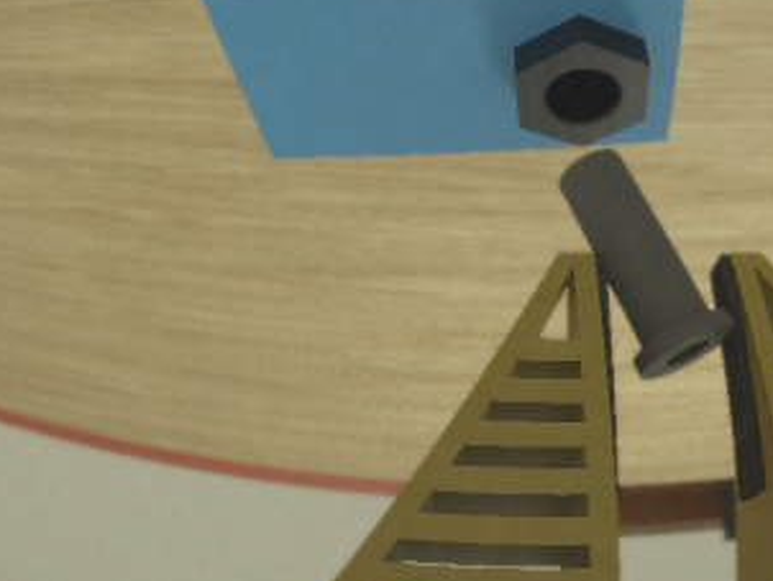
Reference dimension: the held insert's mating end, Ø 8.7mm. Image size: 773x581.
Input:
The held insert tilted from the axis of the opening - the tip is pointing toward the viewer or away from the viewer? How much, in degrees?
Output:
6° toward
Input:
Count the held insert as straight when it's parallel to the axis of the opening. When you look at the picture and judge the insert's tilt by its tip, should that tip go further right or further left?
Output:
The tip should go further right.
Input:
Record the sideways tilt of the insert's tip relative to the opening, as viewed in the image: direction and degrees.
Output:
Left, 21°
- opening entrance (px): (582,98)
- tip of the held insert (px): (589,172)
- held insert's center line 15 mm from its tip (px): (643,269)
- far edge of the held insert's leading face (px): (590,189)
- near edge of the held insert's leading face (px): (589,152)
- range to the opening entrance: 10.1 cm
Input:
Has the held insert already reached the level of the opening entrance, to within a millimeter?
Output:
no
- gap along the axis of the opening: 13 mm
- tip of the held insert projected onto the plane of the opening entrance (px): (582,99)
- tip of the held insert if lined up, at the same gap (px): (590,171)
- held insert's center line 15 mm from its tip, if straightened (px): (598,275)
